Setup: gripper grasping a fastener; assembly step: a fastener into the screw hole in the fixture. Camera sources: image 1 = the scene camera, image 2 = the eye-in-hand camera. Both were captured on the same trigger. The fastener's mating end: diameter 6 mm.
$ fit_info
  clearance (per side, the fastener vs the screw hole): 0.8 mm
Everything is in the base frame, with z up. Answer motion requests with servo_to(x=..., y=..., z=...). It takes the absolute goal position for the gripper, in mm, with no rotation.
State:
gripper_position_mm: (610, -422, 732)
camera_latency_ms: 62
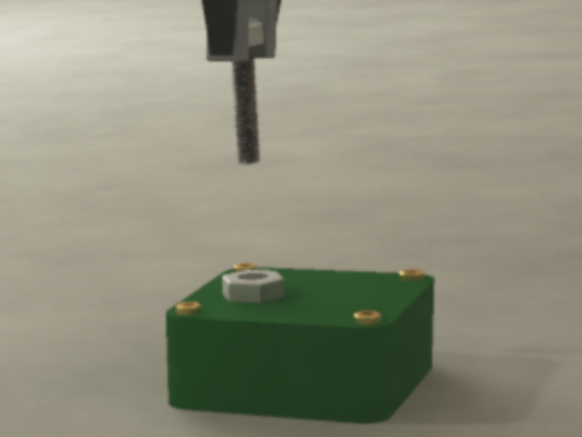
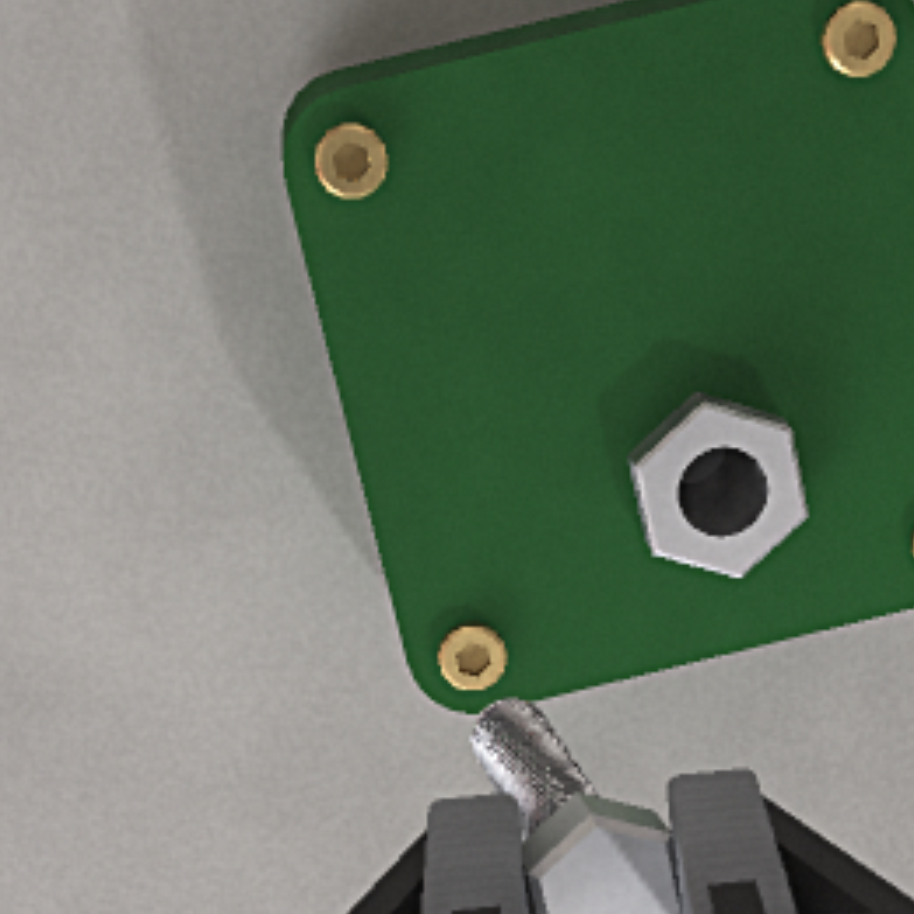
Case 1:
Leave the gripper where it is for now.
servo_to(x=610, y=-422, z=732)
